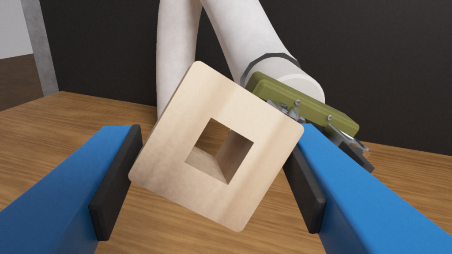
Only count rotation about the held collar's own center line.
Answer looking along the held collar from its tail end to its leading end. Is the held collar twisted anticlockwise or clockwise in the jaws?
Clockwise

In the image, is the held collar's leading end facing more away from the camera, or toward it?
Away
